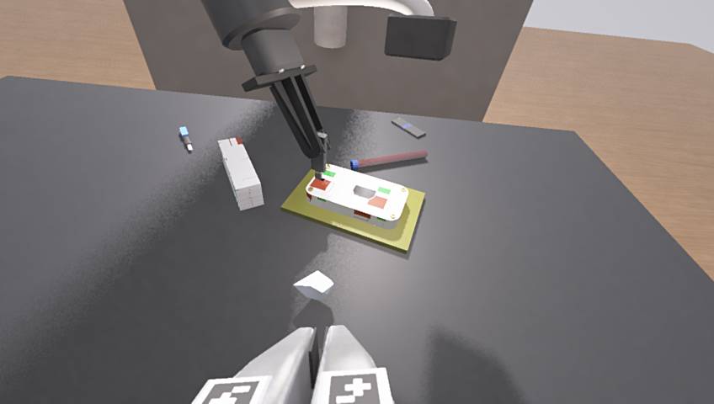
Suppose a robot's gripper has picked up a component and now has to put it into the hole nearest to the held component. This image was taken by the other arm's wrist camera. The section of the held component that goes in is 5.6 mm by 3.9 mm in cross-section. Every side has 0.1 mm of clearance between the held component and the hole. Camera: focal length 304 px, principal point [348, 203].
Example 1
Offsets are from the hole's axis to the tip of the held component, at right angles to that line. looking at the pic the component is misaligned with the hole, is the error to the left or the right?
to the left

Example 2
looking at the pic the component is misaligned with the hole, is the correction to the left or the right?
to the right

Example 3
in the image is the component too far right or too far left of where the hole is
too far left
